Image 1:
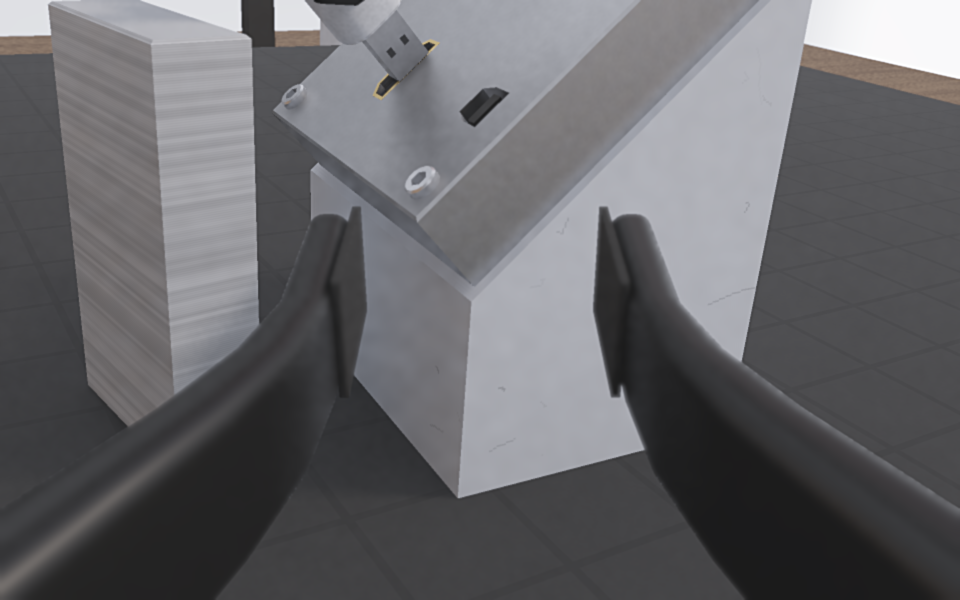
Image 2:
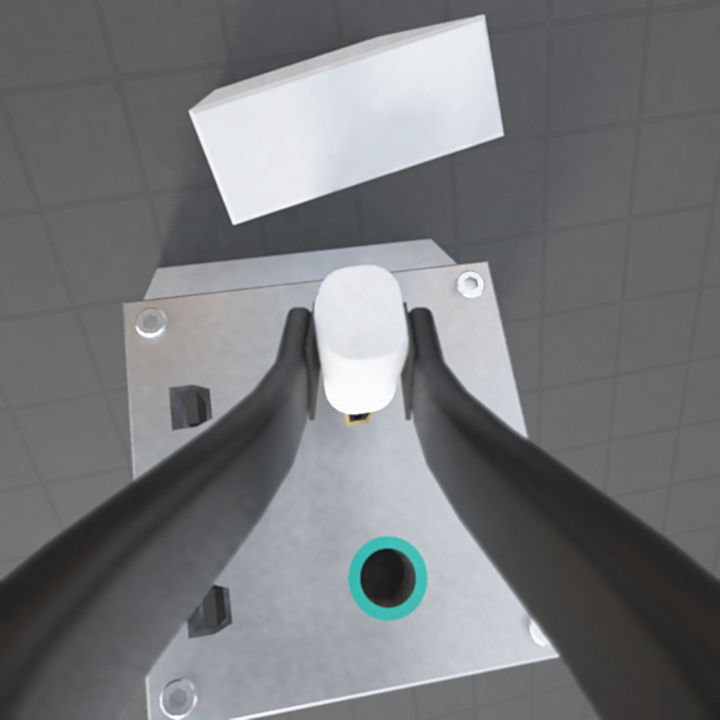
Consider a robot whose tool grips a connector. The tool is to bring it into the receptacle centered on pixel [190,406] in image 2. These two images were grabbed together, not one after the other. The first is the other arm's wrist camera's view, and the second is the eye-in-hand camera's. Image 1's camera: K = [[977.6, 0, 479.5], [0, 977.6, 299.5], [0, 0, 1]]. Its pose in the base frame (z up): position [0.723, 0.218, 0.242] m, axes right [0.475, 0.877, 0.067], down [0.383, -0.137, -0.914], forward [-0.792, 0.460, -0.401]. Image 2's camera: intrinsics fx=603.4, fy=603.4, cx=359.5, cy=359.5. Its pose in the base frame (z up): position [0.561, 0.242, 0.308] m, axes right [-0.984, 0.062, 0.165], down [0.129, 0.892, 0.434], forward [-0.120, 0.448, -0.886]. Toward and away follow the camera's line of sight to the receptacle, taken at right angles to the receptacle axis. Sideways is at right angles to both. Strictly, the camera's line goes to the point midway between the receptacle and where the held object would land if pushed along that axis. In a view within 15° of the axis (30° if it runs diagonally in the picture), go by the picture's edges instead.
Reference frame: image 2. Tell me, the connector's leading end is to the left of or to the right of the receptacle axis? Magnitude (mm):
31.4 mm right

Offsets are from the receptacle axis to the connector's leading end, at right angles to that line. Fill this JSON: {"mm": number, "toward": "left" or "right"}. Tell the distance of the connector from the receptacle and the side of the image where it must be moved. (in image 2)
{"mm": 31.4, "toward": "left"}

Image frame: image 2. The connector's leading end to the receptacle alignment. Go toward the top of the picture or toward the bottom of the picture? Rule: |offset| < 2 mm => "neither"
Down

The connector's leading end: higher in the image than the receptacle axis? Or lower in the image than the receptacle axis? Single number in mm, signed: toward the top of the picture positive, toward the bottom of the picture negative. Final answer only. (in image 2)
3.9

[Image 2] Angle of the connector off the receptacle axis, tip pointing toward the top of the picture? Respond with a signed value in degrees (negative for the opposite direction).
-0.6

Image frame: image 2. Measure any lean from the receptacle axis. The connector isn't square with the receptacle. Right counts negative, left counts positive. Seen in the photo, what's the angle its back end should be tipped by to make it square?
-3.6°

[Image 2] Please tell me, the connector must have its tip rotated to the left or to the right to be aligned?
To the left.

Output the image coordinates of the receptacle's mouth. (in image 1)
(481, 104)

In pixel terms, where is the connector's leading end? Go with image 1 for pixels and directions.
(406, 63)

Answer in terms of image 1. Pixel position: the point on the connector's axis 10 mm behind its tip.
(376, 25)

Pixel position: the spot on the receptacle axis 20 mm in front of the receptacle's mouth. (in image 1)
(413, 13)

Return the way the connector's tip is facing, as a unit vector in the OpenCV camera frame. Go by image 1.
[0.51, 0.55, 0.65]

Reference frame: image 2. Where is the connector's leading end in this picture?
(357, 388)

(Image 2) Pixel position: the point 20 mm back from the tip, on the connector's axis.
(359, 359)

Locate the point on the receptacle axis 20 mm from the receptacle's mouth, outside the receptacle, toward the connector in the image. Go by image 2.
(166, 381)

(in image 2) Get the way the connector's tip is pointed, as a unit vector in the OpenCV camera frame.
[-0.02, 0.28, 0.96]

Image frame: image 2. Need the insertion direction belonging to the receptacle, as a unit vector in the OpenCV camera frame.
[-0.08, 0.27, 0.96]

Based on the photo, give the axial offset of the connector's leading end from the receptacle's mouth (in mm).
0.4

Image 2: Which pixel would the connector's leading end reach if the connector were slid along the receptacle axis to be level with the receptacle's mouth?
(357, 388)

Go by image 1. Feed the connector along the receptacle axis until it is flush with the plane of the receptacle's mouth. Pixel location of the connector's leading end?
(407, 64)

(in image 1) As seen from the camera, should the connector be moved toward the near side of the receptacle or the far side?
near

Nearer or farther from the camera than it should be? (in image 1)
farther

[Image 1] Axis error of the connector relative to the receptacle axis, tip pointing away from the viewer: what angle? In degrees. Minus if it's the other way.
3.7
